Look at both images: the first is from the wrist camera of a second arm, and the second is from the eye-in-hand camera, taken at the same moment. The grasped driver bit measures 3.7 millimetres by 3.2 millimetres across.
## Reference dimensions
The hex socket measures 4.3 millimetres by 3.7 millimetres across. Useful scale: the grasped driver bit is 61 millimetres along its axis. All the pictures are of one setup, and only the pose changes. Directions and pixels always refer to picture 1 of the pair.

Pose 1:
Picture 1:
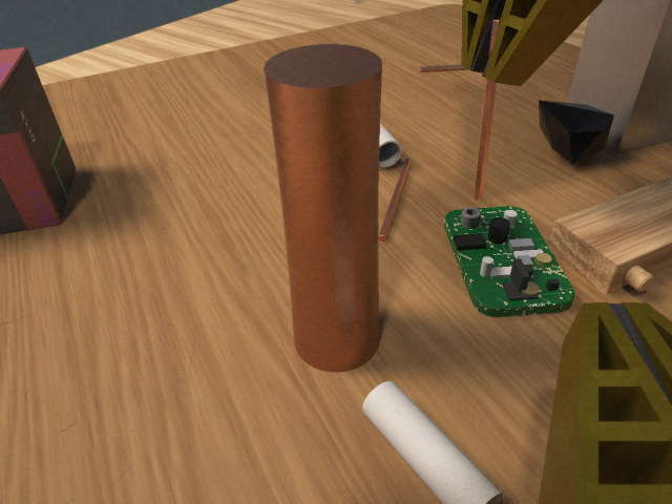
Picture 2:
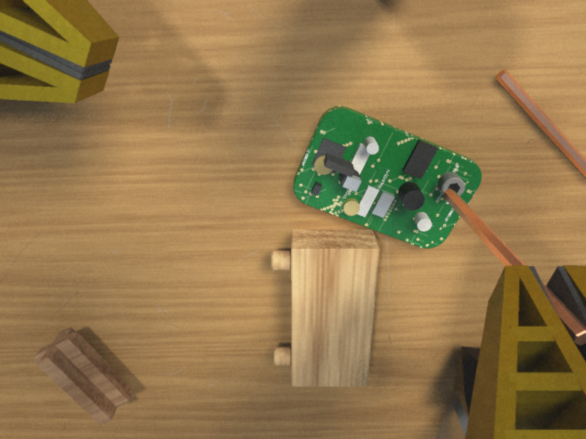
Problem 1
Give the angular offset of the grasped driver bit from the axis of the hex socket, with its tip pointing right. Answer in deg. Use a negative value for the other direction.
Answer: 2.6
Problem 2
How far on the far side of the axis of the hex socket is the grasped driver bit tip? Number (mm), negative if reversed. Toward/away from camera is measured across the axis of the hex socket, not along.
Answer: -5.3
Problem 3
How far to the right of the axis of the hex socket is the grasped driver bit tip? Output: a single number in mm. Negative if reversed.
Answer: 1.4
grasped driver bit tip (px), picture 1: (477, 198)

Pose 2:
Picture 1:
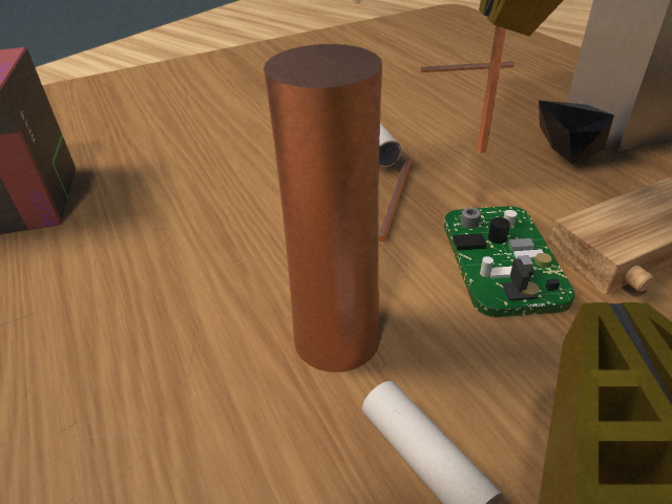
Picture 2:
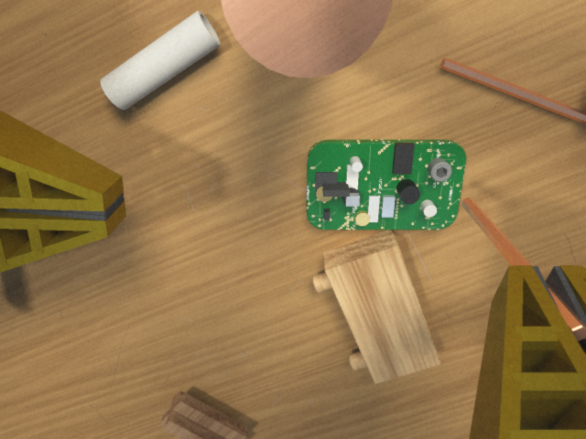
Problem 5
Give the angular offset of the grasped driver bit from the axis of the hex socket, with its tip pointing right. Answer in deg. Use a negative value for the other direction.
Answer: 0.0
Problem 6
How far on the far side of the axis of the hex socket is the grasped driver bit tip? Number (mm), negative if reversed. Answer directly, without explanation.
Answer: 0.0
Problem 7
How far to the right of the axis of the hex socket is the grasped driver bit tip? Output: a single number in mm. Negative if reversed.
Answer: 0.0
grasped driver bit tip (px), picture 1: (481, 151)

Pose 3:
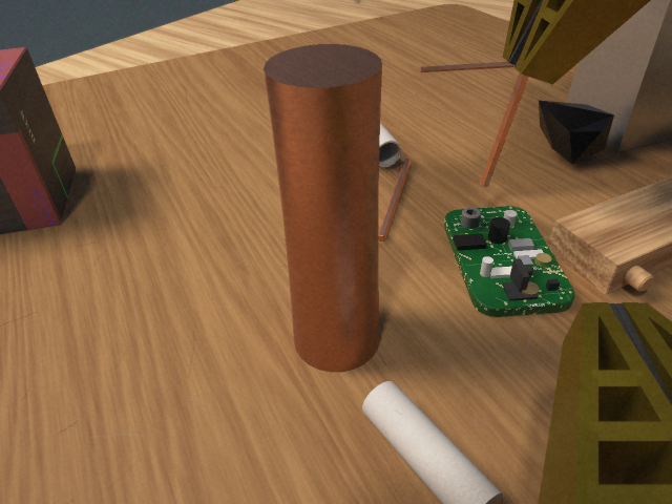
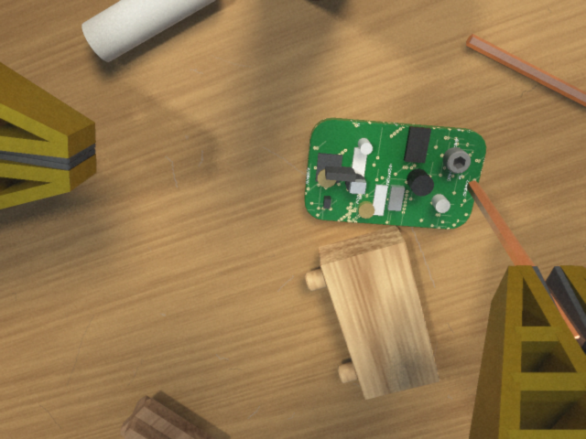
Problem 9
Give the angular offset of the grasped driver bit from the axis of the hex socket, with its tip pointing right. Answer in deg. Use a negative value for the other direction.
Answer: -8.9
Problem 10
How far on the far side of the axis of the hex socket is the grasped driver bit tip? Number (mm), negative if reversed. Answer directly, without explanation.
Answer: 1.8
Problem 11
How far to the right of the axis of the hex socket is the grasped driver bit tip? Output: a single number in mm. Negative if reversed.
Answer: 2.9
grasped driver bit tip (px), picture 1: (484, 184)

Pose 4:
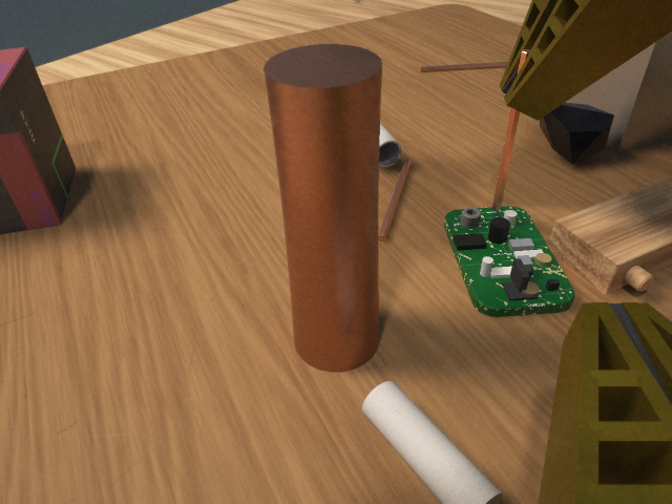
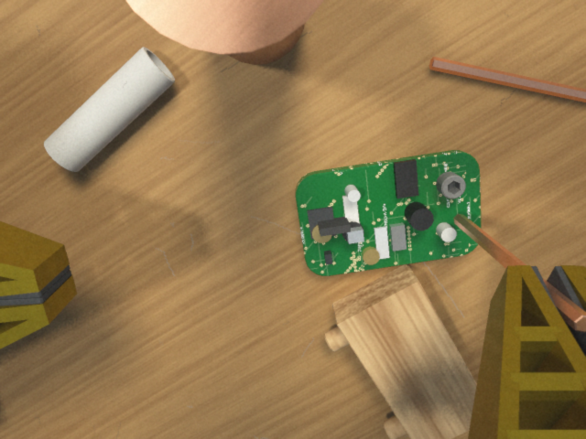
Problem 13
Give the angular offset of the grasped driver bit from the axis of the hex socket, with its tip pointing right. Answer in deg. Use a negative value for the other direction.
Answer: 0.0
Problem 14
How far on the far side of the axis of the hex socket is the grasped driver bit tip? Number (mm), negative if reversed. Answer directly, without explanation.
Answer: 4.6
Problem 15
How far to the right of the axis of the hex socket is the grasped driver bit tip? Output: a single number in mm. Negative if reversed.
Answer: 8.9
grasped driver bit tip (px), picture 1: (496, 208)

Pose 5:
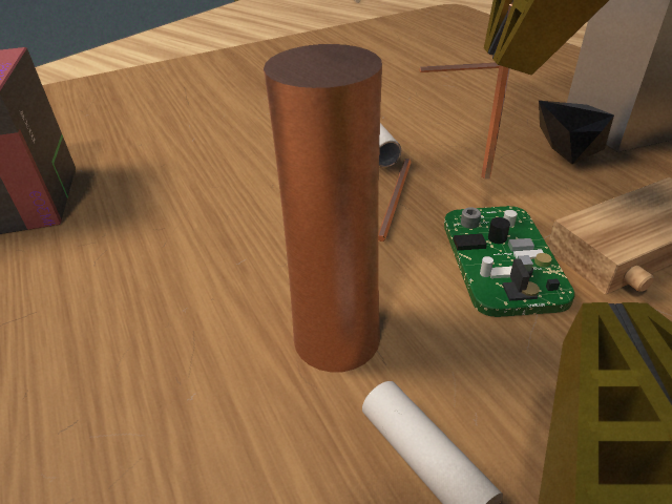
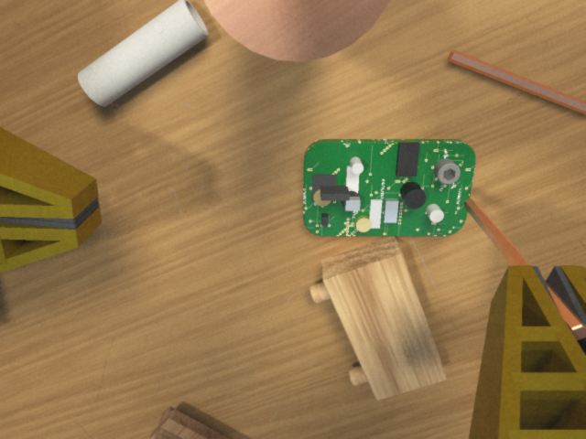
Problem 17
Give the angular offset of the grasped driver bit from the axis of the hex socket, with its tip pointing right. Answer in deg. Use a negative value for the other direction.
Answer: 0.1
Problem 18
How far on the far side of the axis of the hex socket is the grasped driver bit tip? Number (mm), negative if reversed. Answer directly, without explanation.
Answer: 3.5
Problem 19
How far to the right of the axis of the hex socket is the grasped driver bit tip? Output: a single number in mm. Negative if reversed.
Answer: 3.1
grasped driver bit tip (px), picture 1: (485, 177)

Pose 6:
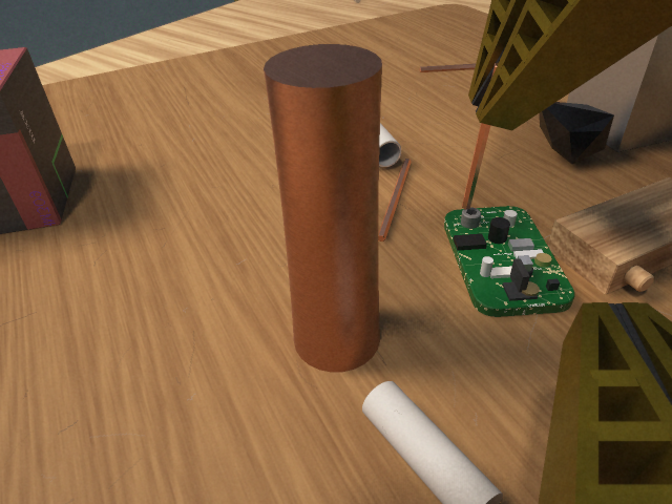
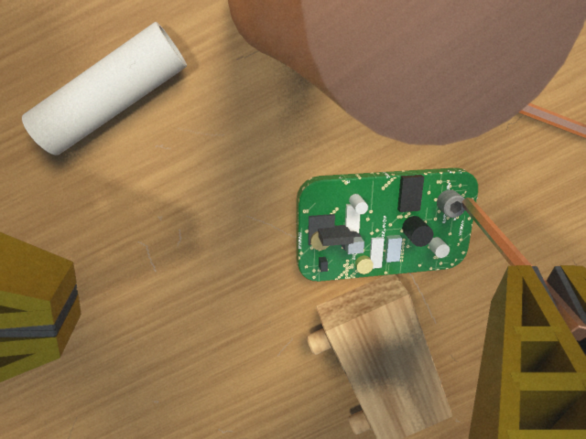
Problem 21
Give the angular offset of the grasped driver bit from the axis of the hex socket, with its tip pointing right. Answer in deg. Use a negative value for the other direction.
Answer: -3.6
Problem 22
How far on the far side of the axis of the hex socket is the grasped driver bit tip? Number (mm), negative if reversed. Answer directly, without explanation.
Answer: 2.5
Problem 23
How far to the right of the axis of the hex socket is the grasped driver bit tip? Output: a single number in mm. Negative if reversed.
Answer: -2.5
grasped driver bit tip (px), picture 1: (465, 206)
